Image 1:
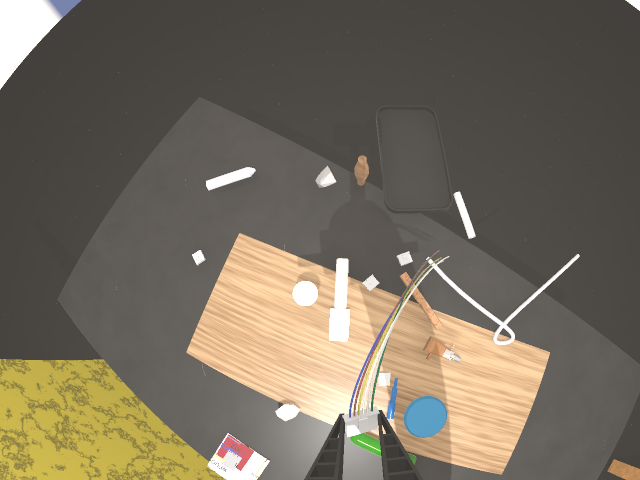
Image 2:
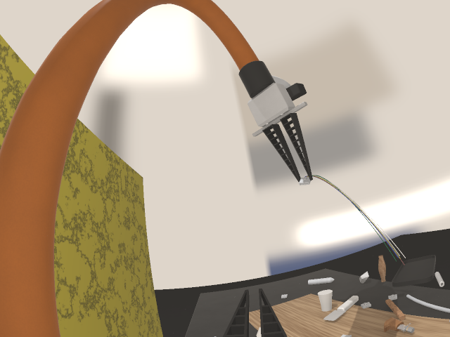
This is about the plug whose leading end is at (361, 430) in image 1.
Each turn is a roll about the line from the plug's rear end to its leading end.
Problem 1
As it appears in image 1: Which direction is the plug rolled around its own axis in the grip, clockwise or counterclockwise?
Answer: counterclockwise
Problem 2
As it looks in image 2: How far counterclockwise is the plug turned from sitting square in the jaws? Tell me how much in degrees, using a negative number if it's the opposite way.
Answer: -16
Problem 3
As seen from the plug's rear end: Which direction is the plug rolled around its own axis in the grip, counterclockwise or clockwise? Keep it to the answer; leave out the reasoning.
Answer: counterclockwise
